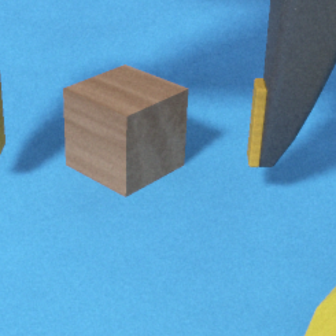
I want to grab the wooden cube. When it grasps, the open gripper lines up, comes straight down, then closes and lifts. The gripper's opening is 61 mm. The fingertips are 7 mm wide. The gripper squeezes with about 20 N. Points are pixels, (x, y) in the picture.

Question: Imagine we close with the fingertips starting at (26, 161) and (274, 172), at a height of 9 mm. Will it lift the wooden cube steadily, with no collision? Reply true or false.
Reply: false
